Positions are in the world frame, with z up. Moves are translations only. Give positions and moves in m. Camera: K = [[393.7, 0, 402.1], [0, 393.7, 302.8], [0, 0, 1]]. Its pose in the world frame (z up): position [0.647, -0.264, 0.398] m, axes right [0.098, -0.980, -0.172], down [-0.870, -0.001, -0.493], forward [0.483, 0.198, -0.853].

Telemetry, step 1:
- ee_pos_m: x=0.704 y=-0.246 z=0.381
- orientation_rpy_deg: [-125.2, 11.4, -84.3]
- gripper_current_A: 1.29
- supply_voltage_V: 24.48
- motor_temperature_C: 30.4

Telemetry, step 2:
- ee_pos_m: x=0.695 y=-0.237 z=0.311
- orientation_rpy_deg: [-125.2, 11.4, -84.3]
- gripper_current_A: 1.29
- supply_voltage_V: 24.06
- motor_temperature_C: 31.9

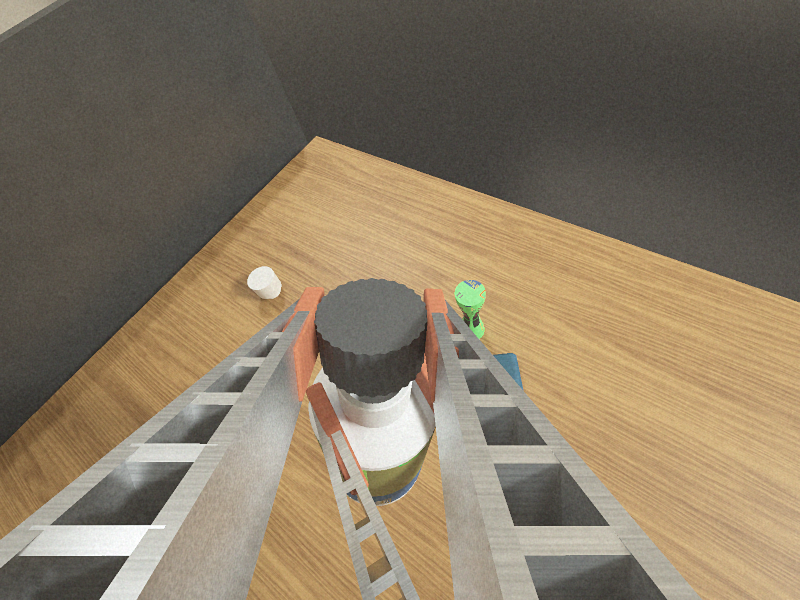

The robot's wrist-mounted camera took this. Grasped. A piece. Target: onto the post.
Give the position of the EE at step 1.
x=0.704 y=-0.246 z=0.381
